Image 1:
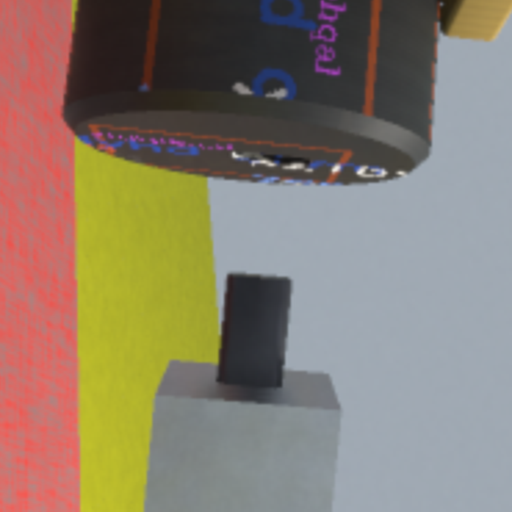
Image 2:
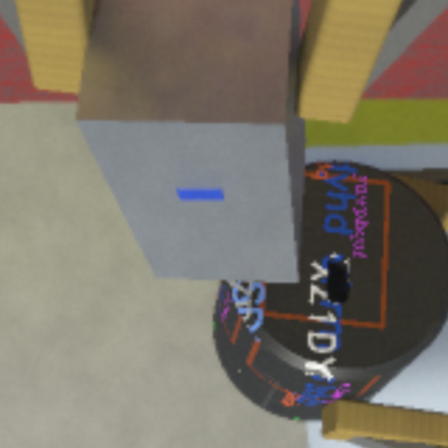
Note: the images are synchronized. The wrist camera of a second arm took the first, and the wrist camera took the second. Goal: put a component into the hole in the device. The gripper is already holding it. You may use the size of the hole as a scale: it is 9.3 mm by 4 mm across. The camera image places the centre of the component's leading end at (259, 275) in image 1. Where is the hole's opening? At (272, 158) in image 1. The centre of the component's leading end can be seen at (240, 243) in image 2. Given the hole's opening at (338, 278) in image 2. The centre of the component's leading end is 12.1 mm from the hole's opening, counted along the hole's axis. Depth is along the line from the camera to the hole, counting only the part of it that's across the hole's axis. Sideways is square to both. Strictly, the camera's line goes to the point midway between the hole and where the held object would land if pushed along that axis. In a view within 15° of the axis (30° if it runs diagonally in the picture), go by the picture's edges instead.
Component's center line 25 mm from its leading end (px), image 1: (241, 467)
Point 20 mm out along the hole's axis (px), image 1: (255, 338)
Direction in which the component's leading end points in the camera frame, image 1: [0.10, -1.00, -0.02]
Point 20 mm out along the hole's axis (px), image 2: (363, 235)
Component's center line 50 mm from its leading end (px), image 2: (200, 72)
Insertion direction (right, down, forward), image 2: [-0.10, 0.29, 0.95]
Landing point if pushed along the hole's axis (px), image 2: (234, 269)
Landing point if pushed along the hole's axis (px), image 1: (268, 184)

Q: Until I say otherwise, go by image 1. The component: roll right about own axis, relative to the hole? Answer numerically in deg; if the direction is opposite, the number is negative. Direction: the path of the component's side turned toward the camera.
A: -1

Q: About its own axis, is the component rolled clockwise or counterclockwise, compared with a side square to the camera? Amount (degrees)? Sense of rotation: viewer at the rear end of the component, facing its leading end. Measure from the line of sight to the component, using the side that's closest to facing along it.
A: Clockwise, 1 deg

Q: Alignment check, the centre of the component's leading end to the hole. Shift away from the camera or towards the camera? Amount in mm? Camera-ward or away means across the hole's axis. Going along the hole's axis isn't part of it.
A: Towards, 18 mm

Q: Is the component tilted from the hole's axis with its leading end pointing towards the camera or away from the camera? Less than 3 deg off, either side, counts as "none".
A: Towards

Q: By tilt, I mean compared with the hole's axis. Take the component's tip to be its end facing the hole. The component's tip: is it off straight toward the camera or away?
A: Toward, by 10°.
